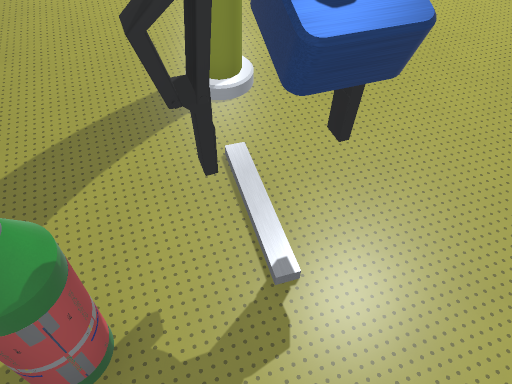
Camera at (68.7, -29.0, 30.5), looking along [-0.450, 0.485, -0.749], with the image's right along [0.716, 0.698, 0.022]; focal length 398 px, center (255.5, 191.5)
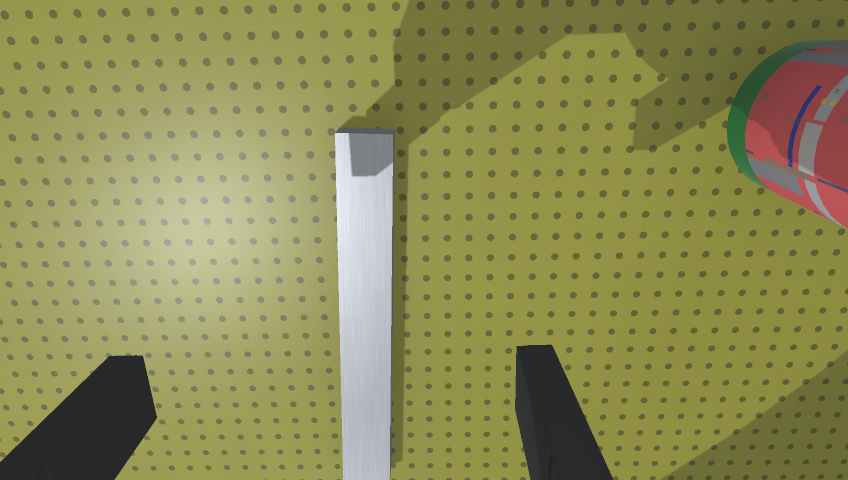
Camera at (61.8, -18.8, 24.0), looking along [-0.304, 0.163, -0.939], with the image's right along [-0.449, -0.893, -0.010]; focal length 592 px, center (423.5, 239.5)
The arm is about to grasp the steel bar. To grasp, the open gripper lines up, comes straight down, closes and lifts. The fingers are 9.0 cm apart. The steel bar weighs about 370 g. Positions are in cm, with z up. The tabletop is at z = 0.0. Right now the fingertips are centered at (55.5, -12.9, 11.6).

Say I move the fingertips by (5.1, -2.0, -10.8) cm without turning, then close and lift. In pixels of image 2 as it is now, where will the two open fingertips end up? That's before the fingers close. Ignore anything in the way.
(239, 104) and (472, 96)

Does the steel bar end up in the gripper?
No.
